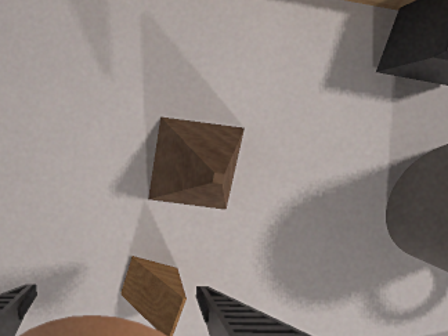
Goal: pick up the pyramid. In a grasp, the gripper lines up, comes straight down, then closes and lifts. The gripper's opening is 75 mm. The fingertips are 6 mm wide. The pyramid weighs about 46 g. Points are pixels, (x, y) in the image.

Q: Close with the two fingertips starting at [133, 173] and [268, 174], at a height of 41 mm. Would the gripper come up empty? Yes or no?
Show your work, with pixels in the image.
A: Way in: clear.
The fingers overlap it by 26 mm from their tips.
Width at the pads: 24 mm
Once gripped, the pads press on it about 20° from head-on.
Weight: about 46 g
Center of mass: [199, 167], 1 mm horizontally from the middle of where it's gripped
The pads can hold that.
Answer: No
